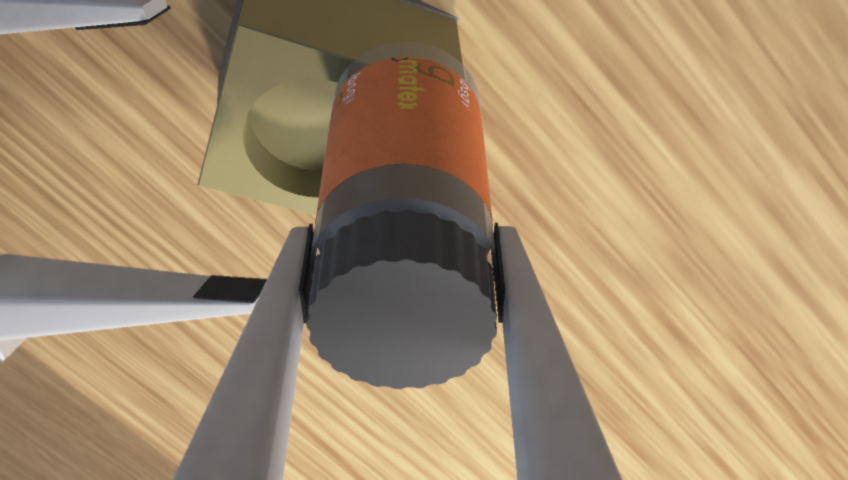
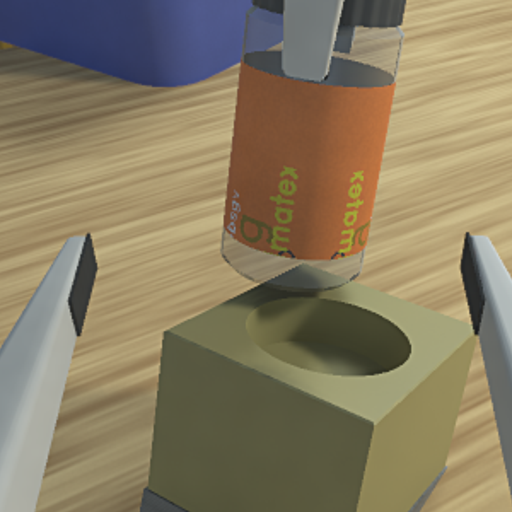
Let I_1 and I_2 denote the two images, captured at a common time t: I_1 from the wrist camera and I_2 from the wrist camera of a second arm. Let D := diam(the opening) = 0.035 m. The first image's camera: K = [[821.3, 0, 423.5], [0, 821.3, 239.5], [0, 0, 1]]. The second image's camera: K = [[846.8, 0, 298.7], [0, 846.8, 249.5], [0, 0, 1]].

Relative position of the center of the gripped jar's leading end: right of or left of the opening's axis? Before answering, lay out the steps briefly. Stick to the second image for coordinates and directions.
Leading end at (290, 263), opening at (328, 333)
Gap along the axis ≈ 4.6 mm
Pushed straight in, it lands at (287, 281)
Its miss has a component of 48.8 px left
Scale that way ≈ 4.49 px/mm
Offset = 48.8 / 4.49 = 10.9 mm
=> left

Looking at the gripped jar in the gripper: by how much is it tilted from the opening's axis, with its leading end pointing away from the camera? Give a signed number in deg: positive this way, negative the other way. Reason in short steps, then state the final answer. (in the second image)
Leading end at (290, 263)
30 mm back along its center line: (308, 140)
If it were straight, that would be at (309, 139)
The difference has a component of 1.1 px towards the camera
At about 1.07 px/mm, that's 1.1 / 1.07 = 1.0 mm
Its back end leans asin(1.0 / 30) = 2° that way, so its leading end points away from the camera
=> 2

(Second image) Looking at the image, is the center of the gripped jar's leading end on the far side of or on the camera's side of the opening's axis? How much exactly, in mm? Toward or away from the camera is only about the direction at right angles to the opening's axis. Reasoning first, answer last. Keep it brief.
The second image: leading end at (290, 263), opening at (328, 333)
The first image: leading end at (406, 103), opening at (315, 141)
Let g be the gap along the axis, d the offset away from the second image's camera, and s the offset to the right in the second image
s ≈ -10.9 mm
In the second image it looks 14.3 mm out along the axis: 0.9 g + 0.44 d + 0.01 s = 14.3
In the first image it looks 19.7 mm across the axis (right is positive): 0.96 d + 0.27 s = 19.7
Solving: g = 4.5 mm, d = 23.6 mm
=> 23.6 mm to the far side
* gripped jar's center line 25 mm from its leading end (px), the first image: (405, 168)
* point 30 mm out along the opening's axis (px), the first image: (307, 221)
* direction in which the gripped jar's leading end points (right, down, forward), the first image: [0.00, -0.66, 0.75]
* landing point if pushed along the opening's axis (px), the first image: (406, 92)
